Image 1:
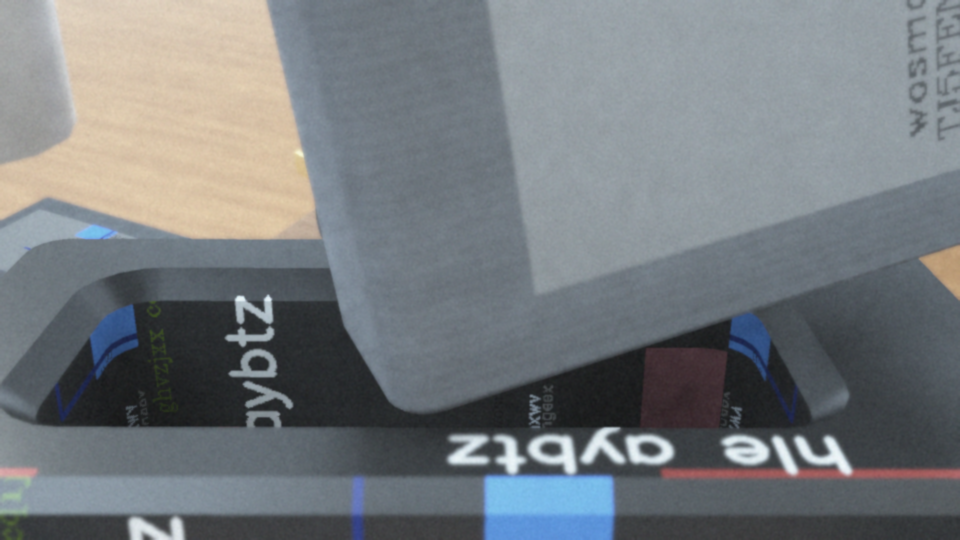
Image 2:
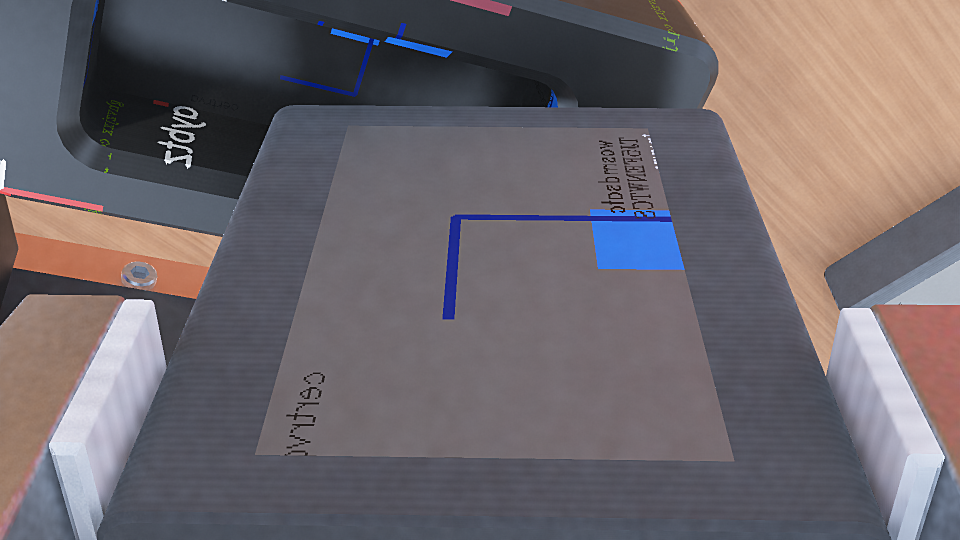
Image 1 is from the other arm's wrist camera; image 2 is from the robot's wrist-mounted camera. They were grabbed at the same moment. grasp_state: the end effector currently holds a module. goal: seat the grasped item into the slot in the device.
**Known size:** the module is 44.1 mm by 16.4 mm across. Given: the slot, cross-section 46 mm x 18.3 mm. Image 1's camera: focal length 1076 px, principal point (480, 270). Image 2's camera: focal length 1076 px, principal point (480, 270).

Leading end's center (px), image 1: (702, 264)
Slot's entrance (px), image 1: (428, 336)
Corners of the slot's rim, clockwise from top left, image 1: (112, 277), (753, 279), (831, 411), (11, 409)
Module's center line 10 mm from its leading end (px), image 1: (686, 110)
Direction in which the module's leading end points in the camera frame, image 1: [0.17, 0.92, 0.37]
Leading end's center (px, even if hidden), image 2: (496, 180)
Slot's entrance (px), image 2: (326, 123)
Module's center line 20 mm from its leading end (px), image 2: (495, 291)
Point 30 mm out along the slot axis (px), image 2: (336, 315)
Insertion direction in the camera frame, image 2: [-0.14, -0.61, 0.78]
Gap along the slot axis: 0.0048 m
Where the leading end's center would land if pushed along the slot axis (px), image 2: (490, 155)
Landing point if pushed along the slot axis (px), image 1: (695, 332)
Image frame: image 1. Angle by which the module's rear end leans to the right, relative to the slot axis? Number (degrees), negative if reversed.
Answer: -10
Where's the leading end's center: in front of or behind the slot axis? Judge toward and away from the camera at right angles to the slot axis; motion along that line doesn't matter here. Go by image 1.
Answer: Behind
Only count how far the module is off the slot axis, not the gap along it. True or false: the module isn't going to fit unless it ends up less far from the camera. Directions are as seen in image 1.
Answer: True
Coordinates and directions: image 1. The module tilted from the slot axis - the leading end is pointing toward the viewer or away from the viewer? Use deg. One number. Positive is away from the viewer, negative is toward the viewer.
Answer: -1
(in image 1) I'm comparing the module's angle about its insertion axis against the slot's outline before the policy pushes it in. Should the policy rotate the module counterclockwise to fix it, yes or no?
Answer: No.
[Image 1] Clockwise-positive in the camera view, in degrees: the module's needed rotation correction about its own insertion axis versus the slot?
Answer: 19°
